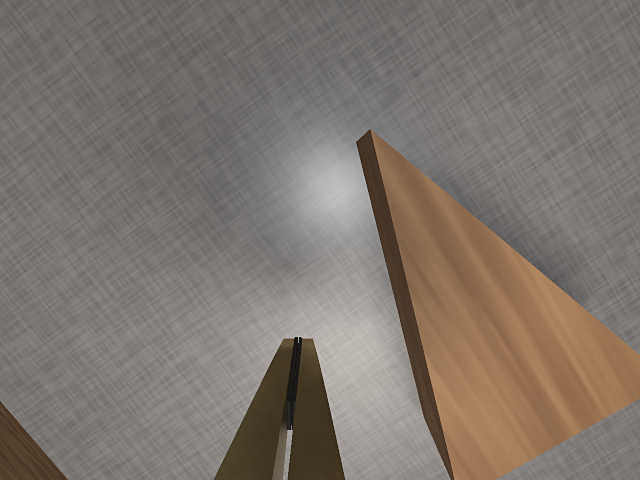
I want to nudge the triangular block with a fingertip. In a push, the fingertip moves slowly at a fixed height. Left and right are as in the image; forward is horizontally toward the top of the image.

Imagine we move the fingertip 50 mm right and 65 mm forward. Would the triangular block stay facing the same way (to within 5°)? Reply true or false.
false

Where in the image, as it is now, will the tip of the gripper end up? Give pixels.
[463, 141]

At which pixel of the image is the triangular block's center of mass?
[475, 319]

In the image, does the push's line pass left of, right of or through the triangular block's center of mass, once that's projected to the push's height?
Left of it
